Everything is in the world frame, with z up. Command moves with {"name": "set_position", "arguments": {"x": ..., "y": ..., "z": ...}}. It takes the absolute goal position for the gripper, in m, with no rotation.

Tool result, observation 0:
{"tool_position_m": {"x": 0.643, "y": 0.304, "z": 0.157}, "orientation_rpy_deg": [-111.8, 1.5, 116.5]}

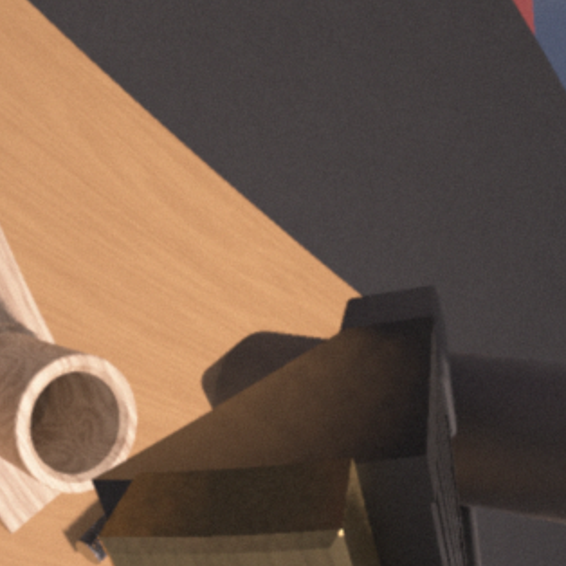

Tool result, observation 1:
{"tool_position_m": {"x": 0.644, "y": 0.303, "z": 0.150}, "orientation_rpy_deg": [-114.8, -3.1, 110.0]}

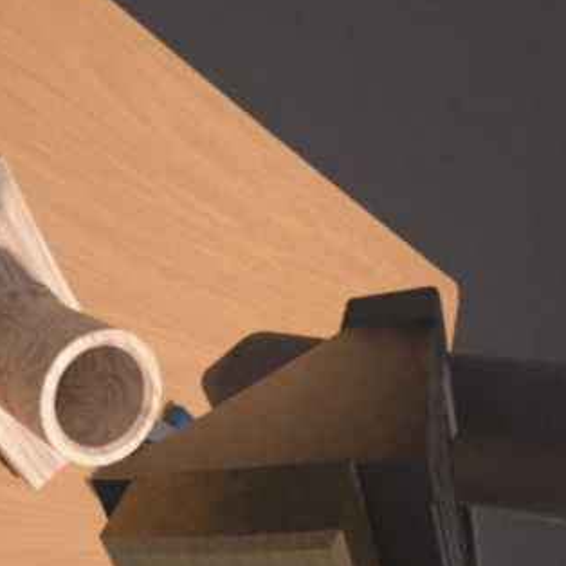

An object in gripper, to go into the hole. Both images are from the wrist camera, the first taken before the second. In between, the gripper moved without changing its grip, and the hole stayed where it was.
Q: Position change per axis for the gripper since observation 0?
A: {"x": 0.001, "y": -0.001, "z": -0.007}
